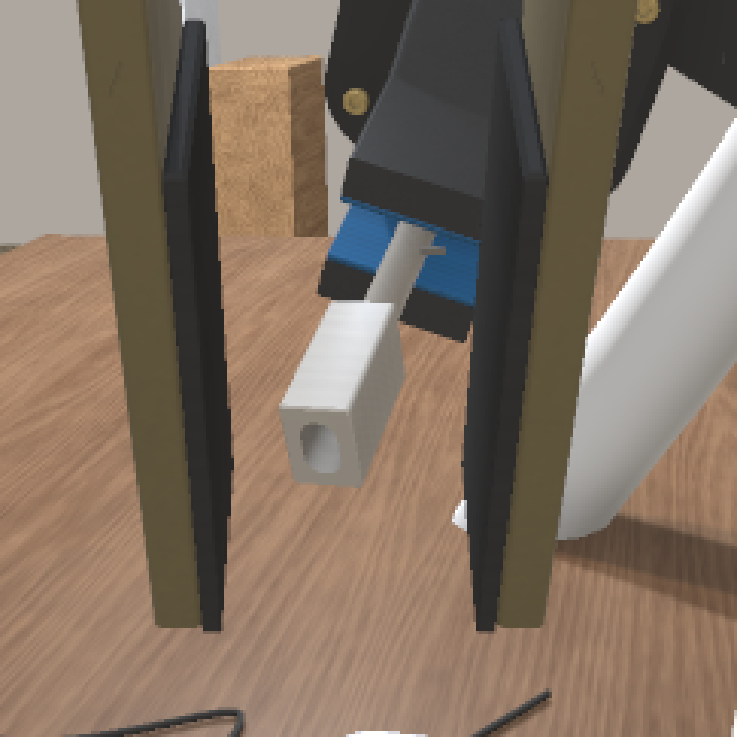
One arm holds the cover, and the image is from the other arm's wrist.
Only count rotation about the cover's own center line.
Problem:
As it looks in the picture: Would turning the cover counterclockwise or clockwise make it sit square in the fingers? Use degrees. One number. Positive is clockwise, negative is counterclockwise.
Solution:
20
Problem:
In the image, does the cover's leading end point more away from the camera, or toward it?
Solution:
toward
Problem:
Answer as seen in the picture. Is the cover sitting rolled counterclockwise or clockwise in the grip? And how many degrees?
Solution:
20 degrees counterclockwise
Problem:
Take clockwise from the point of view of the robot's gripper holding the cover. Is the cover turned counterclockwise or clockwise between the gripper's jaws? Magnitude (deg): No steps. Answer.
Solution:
20 degrees clockwise
